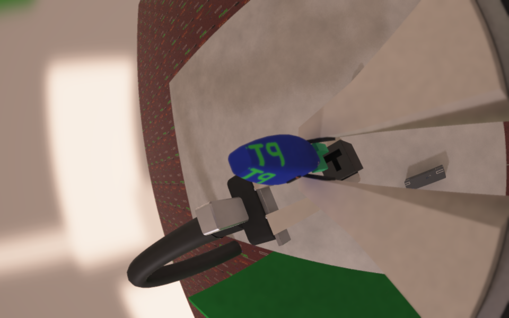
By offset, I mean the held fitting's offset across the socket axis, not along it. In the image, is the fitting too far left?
Yes
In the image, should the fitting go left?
No
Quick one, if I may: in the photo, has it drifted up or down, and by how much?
Up, 1.7 mm
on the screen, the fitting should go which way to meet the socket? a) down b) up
a
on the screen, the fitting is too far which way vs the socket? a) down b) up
b
